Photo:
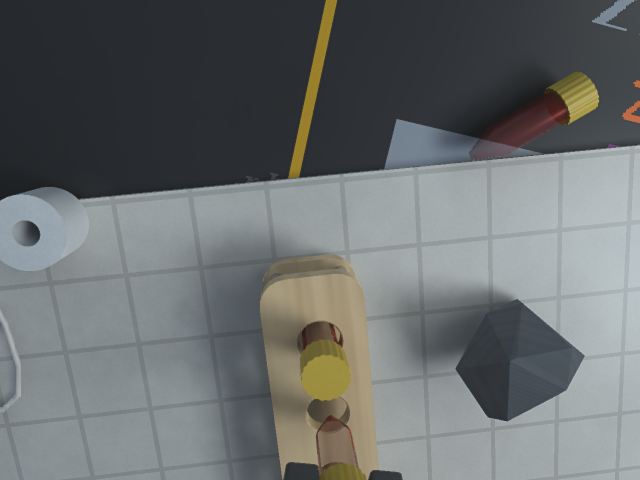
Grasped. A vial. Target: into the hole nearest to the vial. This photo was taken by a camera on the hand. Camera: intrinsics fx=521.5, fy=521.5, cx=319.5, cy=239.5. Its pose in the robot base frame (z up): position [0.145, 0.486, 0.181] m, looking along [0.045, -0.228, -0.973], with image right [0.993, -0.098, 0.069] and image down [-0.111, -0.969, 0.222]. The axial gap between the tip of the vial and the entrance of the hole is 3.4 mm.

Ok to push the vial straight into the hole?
Yes. It's lined up and straight, so guide it straight in.

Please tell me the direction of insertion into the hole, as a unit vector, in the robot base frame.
[0.00, 0.00, -1.00]

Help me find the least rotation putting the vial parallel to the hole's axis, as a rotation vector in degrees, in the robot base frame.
[0, 0, 0]

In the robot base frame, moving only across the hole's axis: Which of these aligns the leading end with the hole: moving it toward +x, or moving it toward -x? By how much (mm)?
-x, 0.8 mm

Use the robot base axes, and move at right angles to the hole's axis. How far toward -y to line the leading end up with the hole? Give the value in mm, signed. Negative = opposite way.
0.1

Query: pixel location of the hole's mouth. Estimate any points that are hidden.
[327, 413]

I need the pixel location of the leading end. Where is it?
[330, 418]

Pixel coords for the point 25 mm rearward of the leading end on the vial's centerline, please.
[338, 468]

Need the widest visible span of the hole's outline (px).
42 px

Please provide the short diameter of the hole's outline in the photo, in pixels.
37 px

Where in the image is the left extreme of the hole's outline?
[307, 417]

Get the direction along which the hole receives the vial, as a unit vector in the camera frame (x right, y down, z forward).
[-0.07, -0.22, 0.97]

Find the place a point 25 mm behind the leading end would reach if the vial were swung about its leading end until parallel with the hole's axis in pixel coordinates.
[338, 468]

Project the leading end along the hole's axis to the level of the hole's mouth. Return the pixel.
[330, 413]
